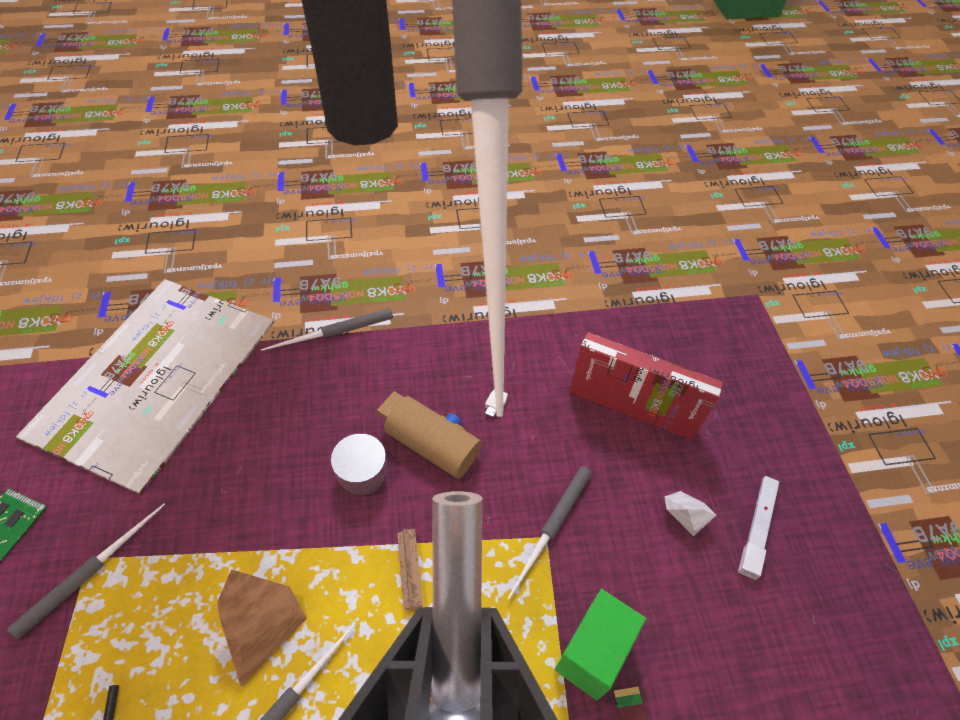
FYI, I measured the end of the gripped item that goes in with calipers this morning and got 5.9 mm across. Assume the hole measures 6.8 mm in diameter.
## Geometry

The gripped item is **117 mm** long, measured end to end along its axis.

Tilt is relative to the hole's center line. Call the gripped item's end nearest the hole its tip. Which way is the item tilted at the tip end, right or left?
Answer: Right
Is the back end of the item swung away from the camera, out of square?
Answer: No
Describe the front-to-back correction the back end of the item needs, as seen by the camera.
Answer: Leaning away from the camera
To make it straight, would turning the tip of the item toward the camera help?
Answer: Yes
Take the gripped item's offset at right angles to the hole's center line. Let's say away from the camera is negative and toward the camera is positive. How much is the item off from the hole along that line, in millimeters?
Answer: +51 mm
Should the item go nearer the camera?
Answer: No
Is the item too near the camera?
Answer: Yes
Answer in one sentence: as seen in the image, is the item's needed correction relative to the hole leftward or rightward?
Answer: Its needed correction is leftward.
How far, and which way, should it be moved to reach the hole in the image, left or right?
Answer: 9 mm left
